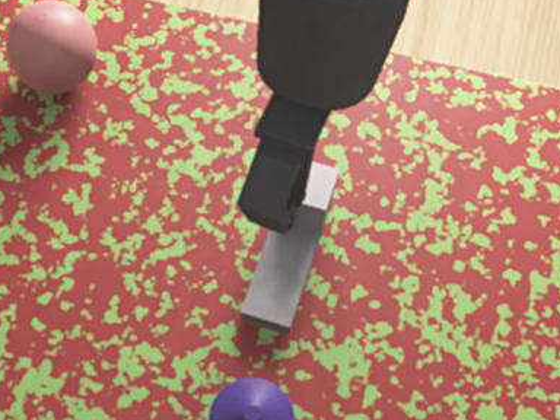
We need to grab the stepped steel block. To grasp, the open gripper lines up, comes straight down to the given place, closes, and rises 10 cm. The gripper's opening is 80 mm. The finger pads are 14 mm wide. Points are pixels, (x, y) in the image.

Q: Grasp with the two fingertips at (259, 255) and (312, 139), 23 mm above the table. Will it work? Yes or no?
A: Yes
